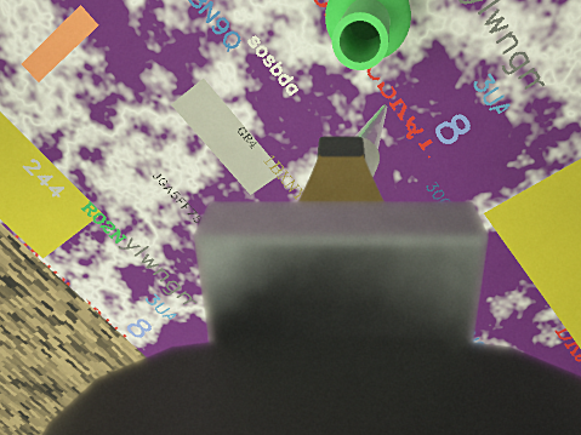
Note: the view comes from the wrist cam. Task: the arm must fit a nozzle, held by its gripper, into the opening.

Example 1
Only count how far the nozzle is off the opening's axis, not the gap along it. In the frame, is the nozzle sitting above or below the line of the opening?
Below

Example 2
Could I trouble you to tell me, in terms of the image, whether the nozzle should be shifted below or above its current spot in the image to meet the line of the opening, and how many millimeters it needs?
Above, 27.5 mm

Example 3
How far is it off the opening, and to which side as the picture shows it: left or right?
11.2 mm to the right

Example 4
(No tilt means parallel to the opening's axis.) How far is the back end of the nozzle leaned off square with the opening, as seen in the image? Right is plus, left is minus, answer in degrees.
-7.9°

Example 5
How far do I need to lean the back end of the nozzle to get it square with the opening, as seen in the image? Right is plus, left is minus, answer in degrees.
7.9°

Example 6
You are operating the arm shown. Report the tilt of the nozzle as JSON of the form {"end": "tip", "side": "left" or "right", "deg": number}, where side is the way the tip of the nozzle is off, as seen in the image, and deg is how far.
{"end": "tip", "side": "right", "deg": 7.9}
